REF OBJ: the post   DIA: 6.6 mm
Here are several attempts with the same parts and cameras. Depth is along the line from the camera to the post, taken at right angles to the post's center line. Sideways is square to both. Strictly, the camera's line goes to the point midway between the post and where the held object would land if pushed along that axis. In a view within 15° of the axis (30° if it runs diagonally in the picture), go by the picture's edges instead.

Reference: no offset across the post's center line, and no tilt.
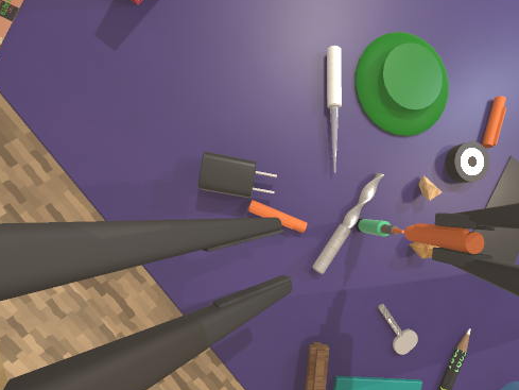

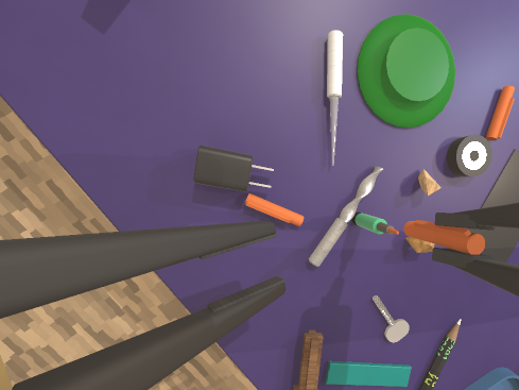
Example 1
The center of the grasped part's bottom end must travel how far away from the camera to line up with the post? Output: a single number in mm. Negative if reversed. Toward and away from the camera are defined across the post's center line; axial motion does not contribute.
-0.7

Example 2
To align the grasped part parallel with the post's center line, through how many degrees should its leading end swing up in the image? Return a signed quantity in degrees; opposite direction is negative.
1.8

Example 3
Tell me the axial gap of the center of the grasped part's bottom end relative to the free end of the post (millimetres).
10.5

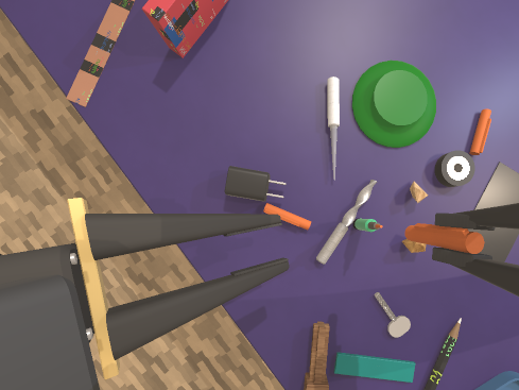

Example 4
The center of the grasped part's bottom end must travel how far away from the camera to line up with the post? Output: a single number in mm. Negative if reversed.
-0.5

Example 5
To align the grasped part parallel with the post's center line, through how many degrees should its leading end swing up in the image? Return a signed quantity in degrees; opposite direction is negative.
-0.6

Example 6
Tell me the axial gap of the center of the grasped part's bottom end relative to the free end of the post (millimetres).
51.5

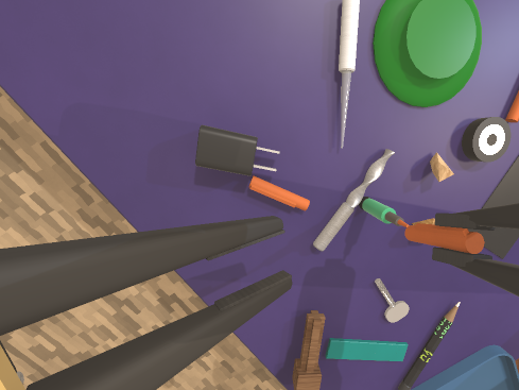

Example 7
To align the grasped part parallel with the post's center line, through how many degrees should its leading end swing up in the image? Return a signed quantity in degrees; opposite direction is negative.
11.7

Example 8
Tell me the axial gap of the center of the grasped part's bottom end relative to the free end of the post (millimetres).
5.6
